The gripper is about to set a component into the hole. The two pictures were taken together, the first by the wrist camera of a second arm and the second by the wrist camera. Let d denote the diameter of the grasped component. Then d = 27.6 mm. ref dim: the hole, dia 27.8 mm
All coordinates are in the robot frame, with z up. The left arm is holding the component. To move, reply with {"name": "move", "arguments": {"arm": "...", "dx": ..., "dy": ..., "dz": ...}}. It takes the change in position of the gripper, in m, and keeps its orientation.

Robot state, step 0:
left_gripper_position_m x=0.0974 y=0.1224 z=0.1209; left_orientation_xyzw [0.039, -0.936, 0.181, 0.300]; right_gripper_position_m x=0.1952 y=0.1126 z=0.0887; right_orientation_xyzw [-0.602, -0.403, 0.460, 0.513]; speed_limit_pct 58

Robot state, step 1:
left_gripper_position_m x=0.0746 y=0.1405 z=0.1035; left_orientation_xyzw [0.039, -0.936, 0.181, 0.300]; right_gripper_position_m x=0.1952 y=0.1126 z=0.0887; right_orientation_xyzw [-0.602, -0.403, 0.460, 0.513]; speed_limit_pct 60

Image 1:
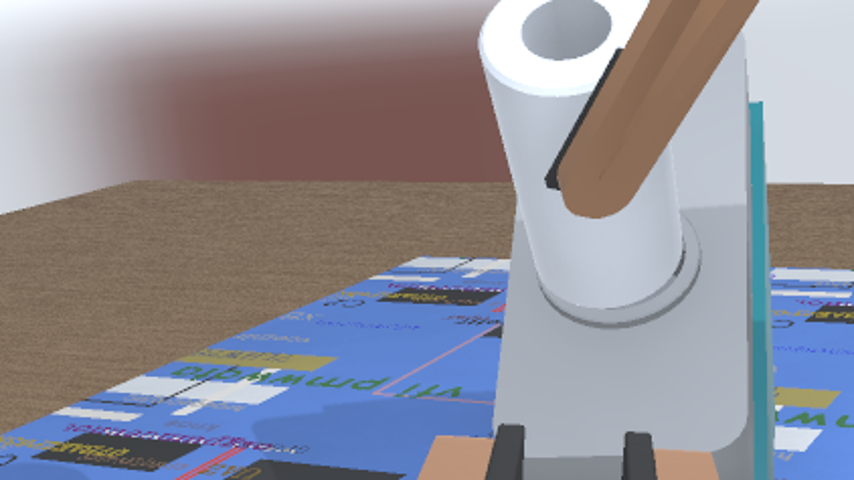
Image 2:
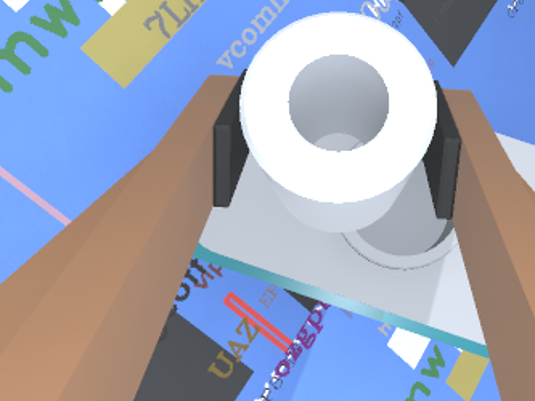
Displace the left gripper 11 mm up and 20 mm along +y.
{"name": "move", "arguments": {"arm": "left", "dx": 0.0000, "dy": 0.0200, "dz": 0.0110}}
